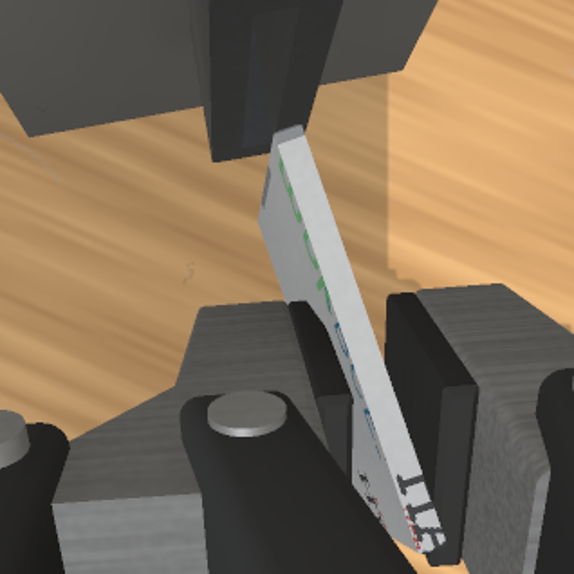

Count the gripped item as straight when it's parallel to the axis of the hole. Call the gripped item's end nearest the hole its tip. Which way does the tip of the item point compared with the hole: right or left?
Left

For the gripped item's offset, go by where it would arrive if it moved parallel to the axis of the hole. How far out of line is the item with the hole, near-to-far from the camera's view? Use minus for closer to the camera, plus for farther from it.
+5.1 mm

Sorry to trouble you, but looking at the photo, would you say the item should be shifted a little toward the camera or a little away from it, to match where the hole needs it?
toward
